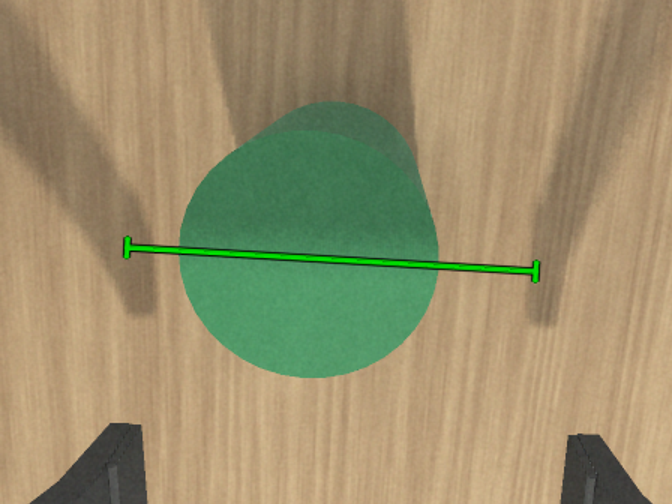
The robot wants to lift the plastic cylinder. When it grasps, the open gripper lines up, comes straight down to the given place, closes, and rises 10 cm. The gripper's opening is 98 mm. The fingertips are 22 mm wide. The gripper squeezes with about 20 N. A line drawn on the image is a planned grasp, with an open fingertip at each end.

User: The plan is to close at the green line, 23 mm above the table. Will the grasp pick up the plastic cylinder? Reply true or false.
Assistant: true
